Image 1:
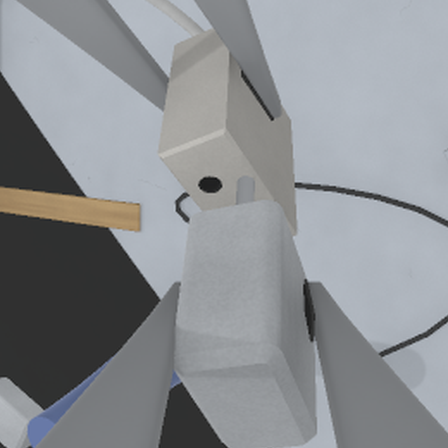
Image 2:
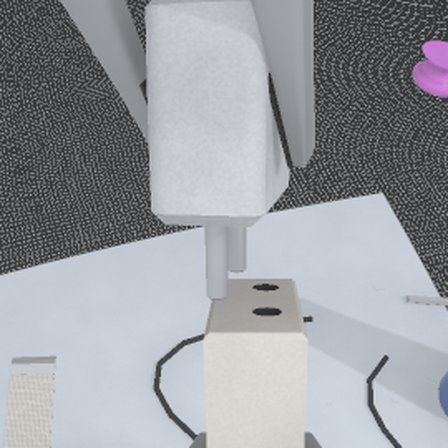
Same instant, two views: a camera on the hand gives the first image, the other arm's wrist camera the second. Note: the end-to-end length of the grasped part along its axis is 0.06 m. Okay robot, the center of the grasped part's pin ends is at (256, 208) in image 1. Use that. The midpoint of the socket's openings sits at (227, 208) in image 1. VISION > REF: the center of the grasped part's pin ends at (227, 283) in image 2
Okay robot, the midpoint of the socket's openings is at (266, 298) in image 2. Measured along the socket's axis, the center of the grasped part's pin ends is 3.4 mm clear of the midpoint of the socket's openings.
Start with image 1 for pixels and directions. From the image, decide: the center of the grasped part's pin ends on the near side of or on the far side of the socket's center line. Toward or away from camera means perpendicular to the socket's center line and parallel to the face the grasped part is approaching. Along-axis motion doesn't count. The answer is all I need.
near side
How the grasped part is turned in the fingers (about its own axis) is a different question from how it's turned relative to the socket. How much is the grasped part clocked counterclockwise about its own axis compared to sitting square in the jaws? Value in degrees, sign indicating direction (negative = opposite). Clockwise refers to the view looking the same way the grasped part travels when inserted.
+16.2
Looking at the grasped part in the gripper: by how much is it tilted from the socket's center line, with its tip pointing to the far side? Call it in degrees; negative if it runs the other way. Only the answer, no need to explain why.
+2.9
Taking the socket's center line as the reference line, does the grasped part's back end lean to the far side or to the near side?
near side
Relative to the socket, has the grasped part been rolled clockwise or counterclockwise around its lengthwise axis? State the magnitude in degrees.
10.3° clockwise
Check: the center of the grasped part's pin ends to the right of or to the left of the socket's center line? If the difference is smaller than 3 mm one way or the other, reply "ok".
right
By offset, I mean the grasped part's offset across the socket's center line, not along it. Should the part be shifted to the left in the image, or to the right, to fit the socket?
It should be shifted to the left.
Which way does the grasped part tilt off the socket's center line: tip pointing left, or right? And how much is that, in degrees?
1.6° right
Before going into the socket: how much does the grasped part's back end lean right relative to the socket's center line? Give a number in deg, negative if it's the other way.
-1.6
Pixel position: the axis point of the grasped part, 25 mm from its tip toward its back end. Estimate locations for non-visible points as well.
(253, 282)
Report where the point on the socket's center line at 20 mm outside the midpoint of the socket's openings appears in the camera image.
(225, 267)
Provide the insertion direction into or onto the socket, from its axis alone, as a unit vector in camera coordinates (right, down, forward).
[0.01, -0.75, 0.66]
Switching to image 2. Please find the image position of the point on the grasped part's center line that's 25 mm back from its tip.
(226, 167)
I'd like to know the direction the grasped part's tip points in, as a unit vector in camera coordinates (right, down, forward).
[0.00, 0.89, 0.46]
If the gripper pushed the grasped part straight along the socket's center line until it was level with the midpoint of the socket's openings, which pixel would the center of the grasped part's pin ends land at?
(227, 298)
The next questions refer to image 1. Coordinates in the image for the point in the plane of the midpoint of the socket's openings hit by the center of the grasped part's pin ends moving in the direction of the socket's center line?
(256, 199)
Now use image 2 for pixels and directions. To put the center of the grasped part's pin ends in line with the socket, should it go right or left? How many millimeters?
8.3 mm right
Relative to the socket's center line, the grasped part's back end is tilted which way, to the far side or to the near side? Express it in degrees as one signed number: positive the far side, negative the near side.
-3.4
